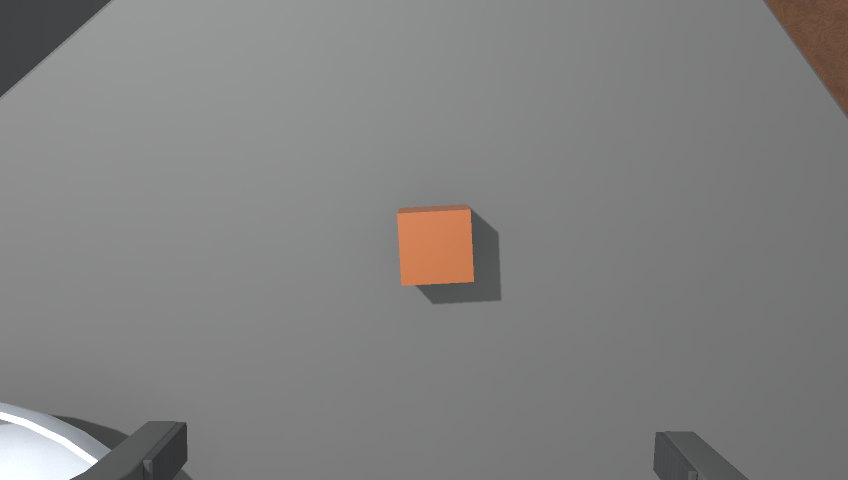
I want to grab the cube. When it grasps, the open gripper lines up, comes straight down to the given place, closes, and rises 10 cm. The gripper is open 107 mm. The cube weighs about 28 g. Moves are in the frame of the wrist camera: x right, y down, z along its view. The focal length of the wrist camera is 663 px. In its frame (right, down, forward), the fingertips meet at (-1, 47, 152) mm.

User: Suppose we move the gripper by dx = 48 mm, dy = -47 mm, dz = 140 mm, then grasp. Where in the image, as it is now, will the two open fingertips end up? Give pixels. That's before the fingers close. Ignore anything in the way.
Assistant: (410, 238) and (653, 243)

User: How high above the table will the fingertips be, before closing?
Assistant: 22 mm

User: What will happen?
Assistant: A finger hits the cube on the way in.
